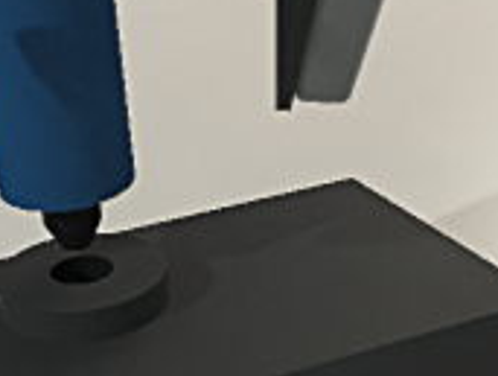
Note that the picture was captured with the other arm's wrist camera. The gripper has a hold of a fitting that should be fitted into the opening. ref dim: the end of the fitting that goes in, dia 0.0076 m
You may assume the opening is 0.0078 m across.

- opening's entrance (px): [81, 269]
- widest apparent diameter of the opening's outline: 63 px
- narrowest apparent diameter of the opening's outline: 28 px
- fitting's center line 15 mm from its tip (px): [59, 132]
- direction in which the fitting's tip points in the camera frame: [0.09, 0.85, 0.52]
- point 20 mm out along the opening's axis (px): [62, 113]
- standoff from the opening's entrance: 1.6 mm
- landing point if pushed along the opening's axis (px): [78, 254]
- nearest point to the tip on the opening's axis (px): [80, 258]
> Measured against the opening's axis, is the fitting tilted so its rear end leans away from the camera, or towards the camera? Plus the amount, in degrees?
2 deg towards
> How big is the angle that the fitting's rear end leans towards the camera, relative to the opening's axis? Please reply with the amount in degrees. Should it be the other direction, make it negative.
2
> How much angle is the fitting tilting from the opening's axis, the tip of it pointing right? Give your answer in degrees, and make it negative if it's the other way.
1
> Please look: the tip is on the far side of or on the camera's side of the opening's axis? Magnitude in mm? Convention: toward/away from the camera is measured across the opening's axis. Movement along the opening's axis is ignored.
4.2 mm to the far side
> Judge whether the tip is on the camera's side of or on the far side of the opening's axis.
far side
